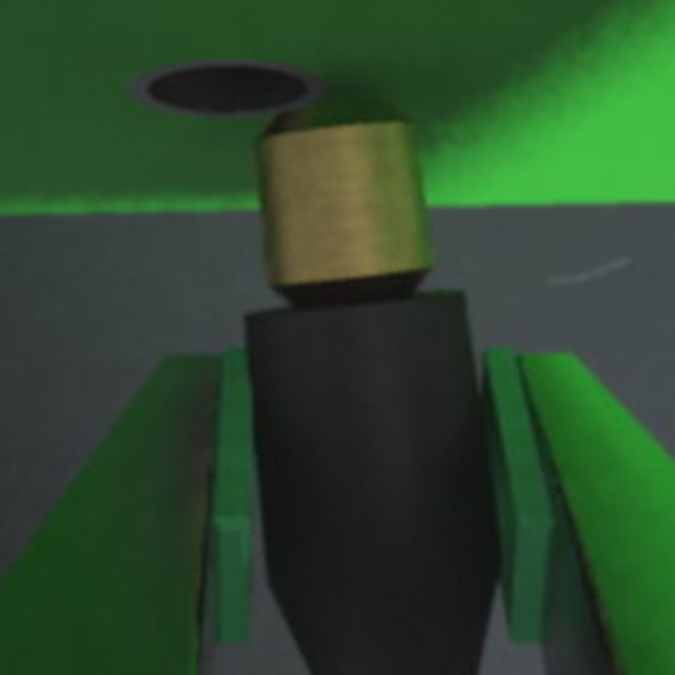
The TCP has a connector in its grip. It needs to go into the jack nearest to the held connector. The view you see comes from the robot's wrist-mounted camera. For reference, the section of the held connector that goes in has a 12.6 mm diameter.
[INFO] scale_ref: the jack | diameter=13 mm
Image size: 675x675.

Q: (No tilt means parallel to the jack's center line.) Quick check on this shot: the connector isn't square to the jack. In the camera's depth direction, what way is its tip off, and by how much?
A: Toward the camera, 10°

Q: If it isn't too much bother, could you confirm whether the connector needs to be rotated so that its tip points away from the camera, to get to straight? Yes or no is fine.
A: Yes

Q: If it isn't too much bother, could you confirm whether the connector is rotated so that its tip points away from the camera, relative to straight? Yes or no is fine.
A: No

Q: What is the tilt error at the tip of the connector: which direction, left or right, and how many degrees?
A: Left, 5°

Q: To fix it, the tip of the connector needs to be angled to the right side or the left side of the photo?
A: It needs to be angled to the right side.

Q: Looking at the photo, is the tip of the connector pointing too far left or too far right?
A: It's pointing too far left.

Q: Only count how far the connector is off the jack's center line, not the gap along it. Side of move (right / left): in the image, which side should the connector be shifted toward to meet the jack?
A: Left

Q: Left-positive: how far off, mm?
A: -8 mm

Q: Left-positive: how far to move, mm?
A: 8 mm

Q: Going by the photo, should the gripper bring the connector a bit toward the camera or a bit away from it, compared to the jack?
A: A bit away from the camera, 3 mm.

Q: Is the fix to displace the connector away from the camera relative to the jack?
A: Yes

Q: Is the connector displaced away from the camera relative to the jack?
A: No
